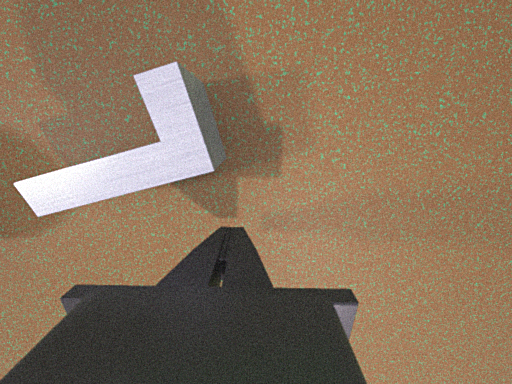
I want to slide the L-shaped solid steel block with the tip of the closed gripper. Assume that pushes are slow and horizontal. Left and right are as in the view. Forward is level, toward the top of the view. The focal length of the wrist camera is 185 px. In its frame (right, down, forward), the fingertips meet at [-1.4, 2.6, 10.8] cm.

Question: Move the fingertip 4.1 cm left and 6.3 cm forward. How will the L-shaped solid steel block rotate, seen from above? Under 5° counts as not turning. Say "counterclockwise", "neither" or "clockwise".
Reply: counterclockwise

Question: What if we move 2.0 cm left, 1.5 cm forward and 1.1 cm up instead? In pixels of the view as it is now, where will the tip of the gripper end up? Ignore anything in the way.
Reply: [188, 221]
